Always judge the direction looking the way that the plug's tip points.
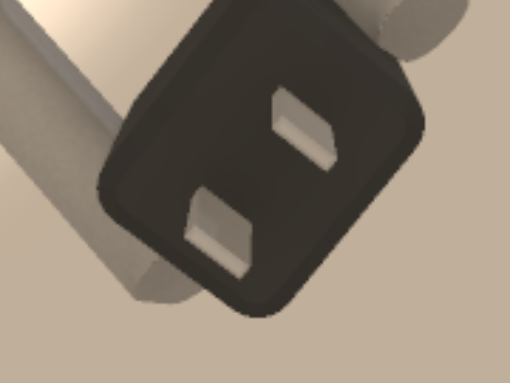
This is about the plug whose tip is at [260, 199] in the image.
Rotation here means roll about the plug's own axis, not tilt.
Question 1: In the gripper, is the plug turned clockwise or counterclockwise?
Clockwise
